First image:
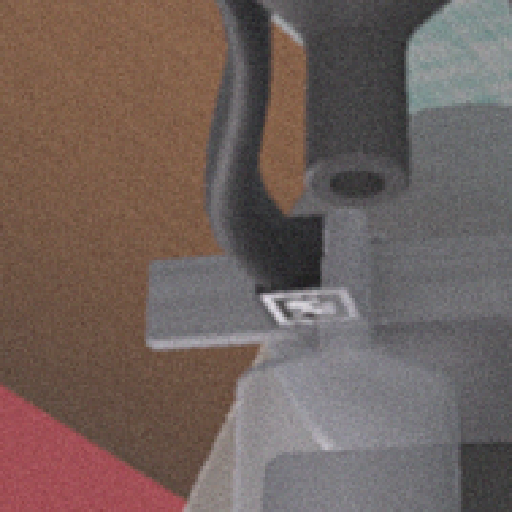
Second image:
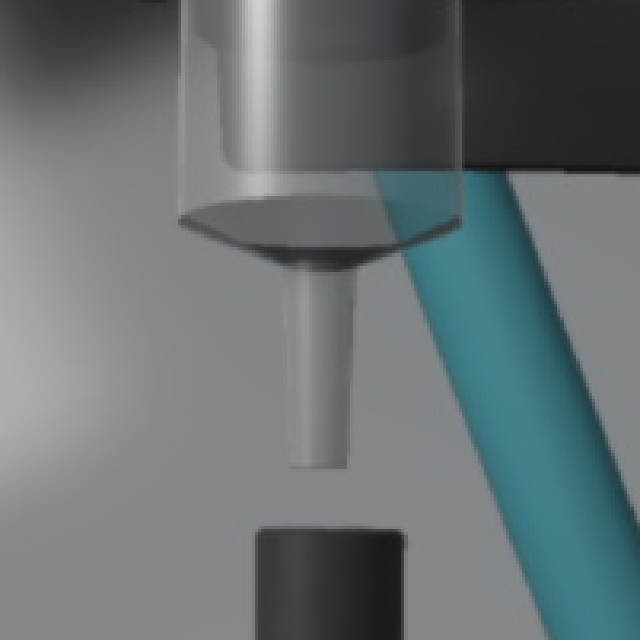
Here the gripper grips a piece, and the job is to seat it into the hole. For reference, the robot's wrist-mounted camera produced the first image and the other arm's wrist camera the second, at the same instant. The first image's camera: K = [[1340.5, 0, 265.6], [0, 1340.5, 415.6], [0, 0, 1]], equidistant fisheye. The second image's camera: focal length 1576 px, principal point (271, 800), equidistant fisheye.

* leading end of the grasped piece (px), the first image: (347, 218)
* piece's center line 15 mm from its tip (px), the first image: (347, 372)
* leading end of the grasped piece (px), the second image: (318, 468)
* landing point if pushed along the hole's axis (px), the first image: (347, 180)
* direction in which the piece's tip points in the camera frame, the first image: [0.02, -0.94, 0.33]
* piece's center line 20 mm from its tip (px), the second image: (320, 176)
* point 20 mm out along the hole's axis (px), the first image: (358, 386)
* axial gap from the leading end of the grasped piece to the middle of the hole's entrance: 4 mm
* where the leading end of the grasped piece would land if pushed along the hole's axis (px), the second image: (318, 527)
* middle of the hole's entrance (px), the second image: (330, 528)

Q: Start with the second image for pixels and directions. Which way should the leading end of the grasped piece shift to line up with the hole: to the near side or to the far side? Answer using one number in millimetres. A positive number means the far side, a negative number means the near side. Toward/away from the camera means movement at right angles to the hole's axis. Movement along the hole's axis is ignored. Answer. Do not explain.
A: -1
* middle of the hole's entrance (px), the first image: (357, 184)

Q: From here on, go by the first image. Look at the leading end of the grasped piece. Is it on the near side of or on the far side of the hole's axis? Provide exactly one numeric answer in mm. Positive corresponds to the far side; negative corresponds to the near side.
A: -1
